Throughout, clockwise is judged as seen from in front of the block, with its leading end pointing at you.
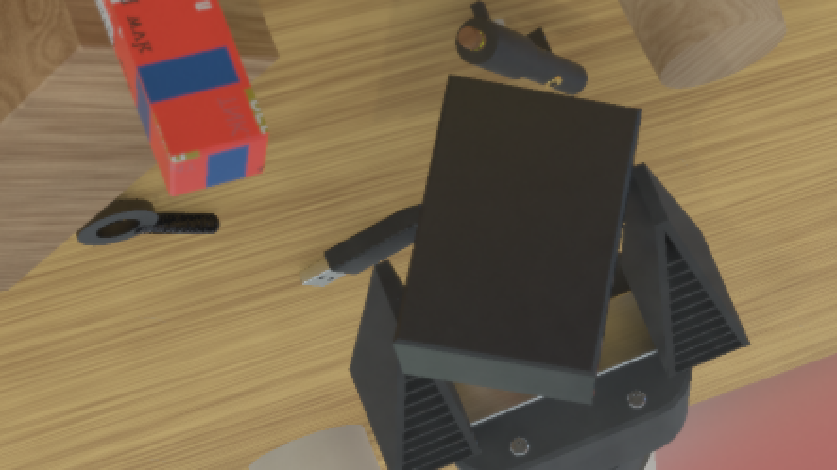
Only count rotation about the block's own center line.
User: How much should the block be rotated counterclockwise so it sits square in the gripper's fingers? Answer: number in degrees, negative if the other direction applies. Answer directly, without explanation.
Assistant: +32
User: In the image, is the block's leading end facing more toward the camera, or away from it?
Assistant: Toward
